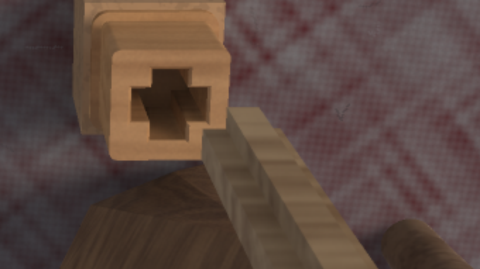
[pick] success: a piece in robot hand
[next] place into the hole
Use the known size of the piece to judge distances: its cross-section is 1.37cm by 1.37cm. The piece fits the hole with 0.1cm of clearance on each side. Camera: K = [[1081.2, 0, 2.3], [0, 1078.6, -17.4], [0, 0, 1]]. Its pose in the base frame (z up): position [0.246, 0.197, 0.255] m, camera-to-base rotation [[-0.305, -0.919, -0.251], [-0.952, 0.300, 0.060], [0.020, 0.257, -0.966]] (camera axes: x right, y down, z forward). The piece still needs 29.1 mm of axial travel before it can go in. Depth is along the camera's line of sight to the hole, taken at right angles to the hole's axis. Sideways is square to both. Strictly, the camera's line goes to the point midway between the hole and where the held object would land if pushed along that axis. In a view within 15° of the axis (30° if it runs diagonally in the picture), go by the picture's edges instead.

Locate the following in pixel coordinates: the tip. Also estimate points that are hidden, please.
(239, 141)
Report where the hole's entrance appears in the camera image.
(169, 105)
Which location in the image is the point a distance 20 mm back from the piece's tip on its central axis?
(267, 189)
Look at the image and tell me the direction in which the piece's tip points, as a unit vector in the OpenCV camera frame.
[-0.01, -0.24, 0.97]
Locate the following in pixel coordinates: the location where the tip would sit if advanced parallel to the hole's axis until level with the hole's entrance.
(206, 84)
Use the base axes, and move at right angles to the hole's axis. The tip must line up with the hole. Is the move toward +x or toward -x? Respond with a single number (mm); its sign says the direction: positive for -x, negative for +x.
2
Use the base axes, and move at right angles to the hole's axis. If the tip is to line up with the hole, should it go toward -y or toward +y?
+y
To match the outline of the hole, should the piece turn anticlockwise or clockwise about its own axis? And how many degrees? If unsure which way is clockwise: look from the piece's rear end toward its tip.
0 degrees
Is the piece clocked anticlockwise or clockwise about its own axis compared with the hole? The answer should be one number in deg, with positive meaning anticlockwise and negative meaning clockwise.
0
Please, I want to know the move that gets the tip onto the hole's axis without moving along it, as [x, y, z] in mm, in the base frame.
[-2.1, 8.4, 0.0]
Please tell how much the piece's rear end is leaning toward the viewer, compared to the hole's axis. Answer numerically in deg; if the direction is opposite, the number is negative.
1
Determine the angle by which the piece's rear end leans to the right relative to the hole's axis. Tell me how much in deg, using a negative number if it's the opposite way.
0
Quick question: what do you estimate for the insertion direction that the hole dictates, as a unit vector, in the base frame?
[0.00, 0.00, -1.00]
